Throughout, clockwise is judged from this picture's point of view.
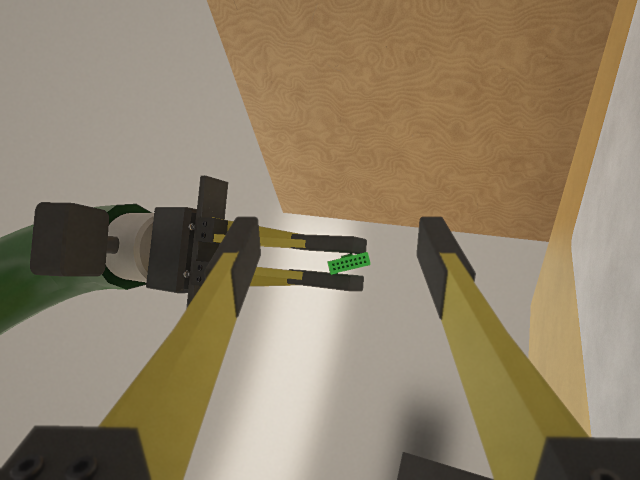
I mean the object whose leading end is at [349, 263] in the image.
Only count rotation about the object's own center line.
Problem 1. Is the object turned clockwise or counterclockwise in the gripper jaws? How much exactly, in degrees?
counterclockwise, 18.5 degrees

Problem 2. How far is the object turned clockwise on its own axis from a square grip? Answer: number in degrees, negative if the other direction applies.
-18.5
